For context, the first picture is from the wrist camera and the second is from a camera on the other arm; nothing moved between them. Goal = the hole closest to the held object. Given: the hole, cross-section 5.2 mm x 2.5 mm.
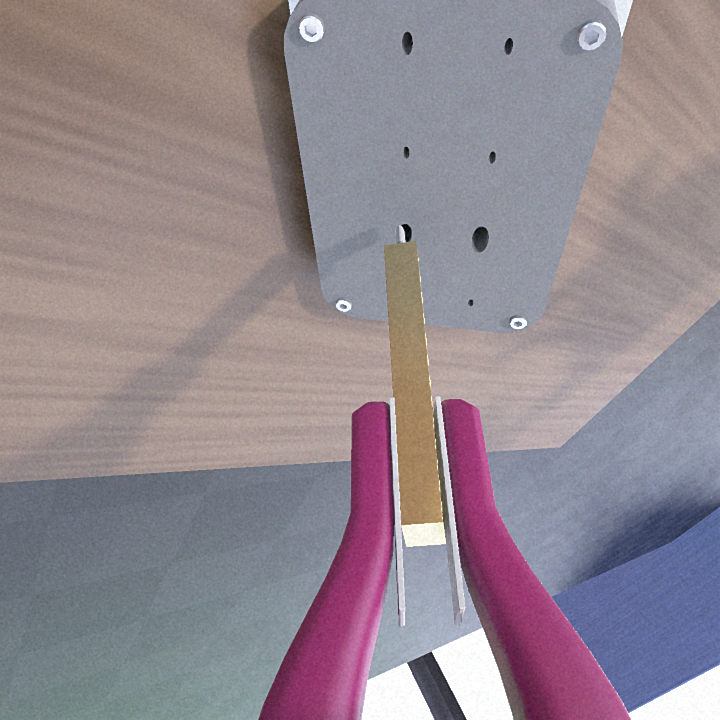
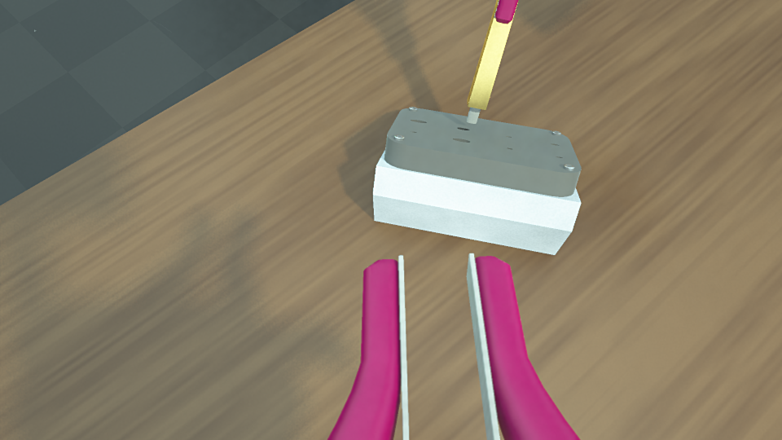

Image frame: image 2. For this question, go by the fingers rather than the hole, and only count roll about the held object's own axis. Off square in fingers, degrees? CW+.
-7°
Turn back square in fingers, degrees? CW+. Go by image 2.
+7°
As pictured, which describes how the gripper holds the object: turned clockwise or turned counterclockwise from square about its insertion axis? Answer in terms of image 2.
It's held turned counterclockwise from square.
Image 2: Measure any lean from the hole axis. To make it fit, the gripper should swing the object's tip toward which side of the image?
Right
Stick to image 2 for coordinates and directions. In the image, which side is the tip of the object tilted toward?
Left
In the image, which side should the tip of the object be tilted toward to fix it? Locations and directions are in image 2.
Right
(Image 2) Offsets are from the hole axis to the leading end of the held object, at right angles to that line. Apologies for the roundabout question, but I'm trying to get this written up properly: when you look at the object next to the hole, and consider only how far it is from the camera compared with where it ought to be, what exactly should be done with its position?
Move it closer to the camera
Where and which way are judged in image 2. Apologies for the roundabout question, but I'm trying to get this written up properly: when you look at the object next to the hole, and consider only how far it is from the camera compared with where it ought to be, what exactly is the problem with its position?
It's too far from the camera
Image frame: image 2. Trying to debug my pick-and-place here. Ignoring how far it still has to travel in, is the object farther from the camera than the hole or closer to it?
Farther
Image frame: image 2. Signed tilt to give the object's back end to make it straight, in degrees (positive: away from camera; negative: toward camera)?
+11°
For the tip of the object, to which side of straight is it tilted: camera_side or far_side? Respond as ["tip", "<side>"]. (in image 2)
["tip", "far_side"]
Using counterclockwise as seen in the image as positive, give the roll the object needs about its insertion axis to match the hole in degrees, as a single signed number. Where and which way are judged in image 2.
-7
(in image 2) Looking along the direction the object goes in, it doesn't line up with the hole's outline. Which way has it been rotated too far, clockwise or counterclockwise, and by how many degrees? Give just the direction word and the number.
counterclockwise 7
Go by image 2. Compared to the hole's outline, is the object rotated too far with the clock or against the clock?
against
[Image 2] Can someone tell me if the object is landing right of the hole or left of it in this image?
It's landing right of it.
